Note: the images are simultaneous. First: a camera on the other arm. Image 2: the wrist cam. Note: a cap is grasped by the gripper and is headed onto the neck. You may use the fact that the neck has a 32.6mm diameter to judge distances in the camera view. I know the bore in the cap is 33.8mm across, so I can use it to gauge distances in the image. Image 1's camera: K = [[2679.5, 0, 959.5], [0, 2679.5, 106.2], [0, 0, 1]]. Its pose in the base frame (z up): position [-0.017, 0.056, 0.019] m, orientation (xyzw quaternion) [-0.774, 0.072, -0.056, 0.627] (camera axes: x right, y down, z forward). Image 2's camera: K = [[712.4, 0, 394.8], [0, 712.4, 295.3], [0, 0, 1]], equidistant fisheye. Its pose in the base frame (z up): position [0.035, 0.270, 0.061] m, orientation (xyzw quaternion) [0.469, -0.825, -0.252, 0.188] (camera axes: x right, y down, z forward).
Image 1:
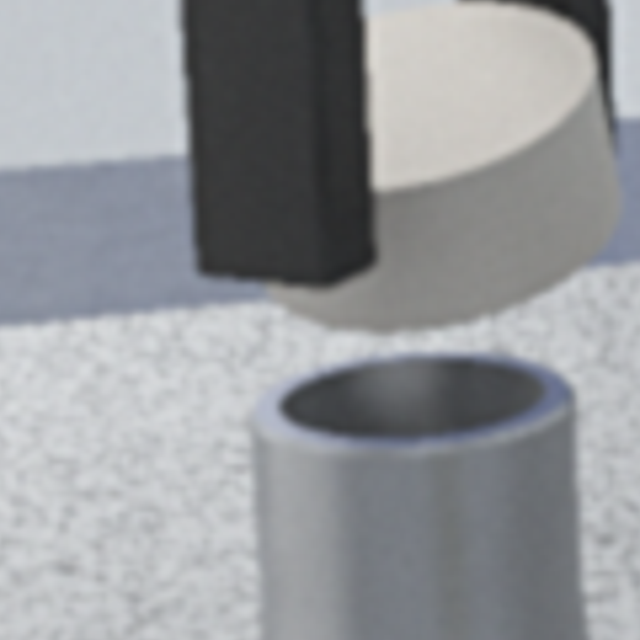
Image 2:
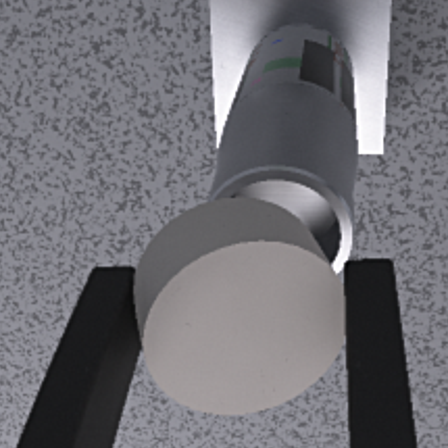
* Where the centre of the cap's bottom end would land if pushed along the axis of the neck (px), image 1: [448, 371]
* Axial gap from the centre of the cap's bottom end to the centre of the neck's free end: 15 mm

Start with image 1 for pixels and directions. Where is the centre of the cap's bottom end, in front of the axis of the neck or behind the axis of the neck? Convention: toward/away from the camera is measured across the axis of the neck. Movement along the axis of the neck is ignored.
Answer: Behind

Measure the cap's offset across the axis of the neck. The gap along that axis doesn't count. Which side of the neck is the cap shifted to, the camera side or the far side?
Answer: The far side, 8 mm.
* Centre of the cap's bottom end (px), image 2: [228, 284]
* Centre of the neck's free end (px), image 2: [277, 237]
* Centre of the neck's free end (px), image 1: [413, 396]

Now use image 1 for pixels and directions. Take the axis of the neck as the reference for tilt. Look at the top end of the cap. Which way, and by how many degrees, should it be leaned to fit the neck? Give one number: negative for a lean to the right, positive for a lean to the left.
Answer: -9°
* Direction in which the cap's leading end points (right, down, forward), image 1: [0.10, 0.86, 0.50]
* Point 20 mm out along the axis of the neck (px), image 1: [404, 204]

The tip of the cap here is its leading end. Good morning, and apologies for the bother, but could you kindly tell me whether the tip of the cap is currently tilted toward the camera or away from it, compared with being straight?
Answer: Away

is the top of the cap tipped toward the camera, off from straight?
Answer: yes
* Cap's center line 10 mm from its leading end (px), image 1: [422, 149]
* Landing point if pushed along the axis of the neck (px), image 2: [237, 242]
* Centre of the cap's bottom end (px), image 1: [442, 231]
